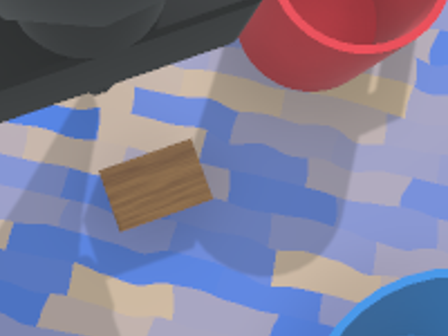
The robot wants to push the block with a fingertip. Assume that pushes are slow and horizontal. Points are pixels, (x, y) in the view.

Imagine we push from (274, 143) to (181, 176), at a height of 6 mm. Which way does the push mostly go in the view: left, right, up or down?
left

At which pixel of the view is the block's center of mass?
(154, 186)

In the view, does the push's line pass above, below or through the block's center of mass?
Through it

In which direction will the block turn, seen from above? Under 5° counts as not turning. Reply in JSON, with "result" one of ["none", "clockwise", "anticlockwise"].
{"result": "none"}
